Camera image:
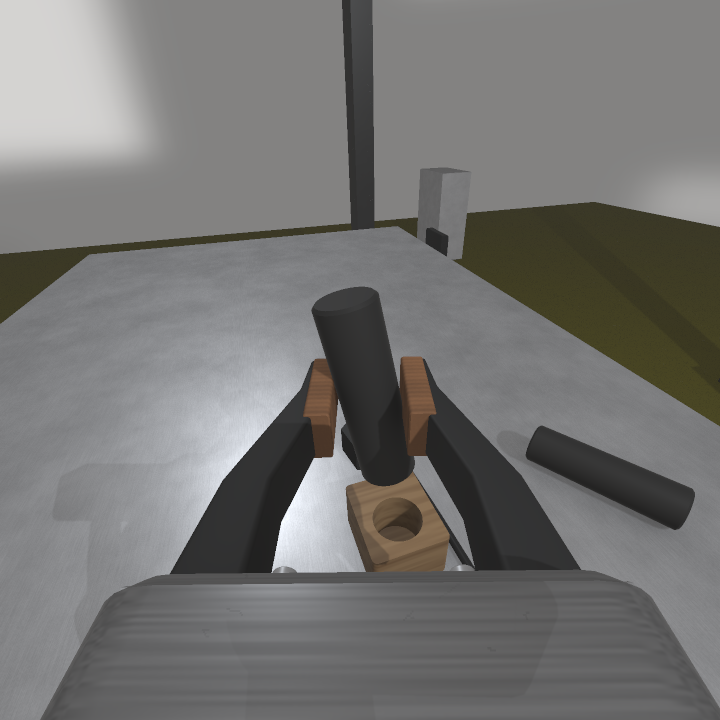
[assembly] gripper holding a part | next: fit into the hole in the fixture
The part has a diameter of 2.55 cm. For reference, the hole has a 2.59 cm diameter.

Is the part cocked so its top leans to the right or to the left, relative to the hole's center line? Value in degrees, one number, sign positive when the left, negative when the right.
11.6
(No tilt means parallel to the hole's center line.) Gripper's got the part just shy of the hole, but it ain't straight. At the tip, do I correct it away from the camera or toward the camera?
Away
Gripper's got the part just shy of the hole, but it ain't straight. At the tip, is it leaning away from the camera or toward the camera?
Toward
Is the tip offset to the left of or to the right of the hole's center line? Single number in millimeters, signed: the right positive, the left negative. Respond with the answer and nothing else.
-5.1
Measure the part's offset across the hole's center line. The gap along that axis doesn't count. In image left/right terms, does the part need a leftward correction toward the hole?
No
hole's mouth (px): (397, 518)
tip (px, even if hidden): (388, 466)
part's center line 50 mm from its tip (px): (364, 377)
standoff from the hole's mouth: 37.0 mm
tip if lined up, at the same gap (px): (399, 468)
